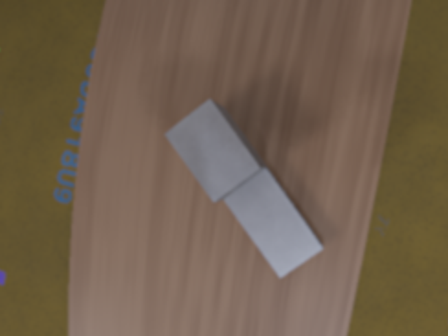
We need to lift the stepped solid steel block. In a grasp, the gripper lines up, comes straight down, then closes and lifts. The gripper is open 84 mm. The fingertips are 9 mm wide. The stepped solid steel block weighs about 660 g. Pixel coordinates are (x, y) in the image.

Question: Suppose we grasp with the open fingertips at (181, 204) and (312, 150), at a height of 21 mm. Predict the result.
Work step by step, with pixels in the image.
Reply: Way in: clear.
The fingers overlap it by 18 mm from their tips.
Width at the pads: 33 mm
Once gripped, the pads press on it about 5° from head-on.
Weight: about 660 g
Center of mass: (234, 171), 7 mm horizontally from the middle of where it's gripped
The pads can hold that.
Answer: It's held firmly, and lifts cleanly.
